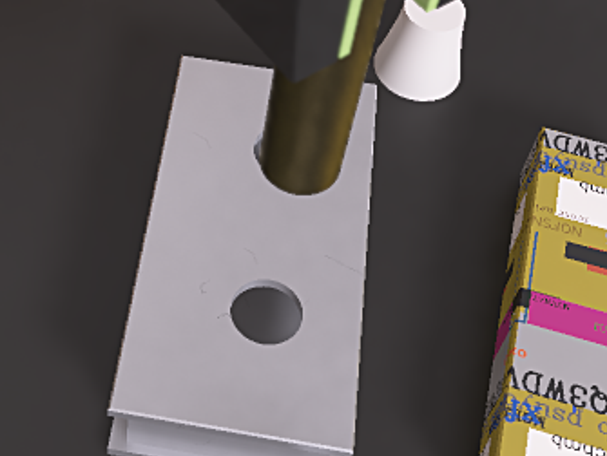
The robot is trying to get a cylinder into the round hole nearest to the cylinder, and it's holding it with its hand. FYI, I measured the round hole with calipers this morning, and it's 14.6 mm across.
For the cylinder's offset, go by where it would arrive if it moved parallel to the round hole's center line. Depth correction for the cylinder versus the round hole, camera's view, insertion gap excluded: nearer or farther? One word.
farther
